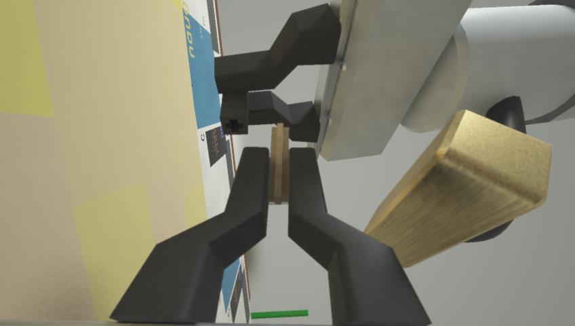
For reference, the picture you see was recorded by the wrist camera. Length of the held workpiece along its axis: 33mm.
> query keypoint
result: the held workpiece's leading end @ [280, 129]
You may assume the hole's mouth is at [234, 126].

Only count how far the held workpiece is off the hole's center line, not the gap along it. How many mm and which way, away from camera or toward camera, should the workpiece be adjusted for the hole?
7 mm away from the camera.
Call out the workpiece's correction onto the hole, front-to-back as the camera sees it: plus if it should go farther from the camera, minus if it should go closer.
+7 mm
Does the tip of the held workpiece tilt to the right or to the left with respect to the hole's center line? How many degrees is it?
5 degrees right
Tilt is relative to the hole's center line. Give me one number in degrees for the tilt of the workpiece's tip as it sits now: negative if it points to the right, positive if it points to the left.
-5°
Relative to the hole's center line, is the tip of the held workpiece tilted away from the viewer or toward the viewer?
toward
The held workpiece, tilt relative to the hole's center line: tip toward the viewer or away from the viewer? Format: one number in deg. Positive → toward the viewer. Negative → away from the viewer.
3
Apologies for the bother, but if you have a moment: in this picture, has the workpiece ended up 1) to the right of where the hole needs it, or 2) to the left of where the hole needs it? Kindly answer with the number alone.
1
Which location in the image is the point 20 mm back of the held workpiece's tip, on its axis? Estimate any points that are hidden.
[279, 168]
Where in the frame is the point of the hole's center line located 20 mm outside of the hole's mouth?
[232, 160]
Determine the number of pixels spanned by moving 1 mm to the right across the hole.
2.2
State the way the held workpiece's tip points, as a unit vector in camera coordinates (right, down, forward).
[0.01, -0.85, 0.53]
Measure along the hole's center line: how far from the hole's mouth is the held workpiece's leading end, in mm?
9 mm
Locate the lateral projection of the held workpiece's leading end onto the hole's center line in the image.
[233, 140]
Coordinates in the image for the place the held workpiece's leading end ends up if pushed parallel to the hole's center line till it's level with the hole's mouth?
[279, 114]
